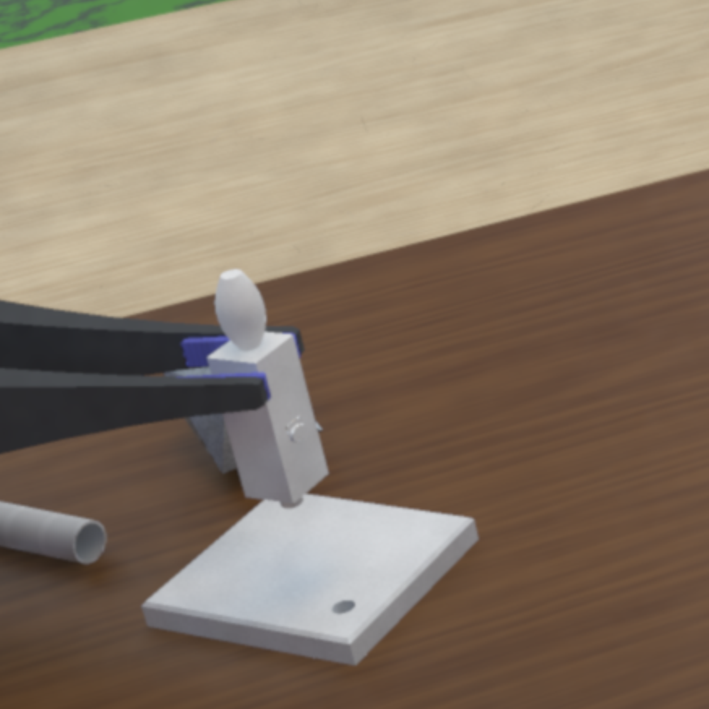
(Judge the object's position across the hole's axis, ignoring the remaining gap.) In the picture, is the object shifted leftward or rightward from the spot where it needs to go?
It's shifted leftward.

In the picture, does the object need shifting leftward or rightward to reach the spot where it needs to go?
It needs shifting rightward.

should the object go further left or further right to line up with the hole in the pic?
further right

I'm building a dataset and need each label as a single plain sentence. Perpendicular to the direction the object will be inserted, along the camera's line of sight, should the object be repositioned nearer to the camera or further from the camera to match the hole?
It should be repositioned nearer to the camera.
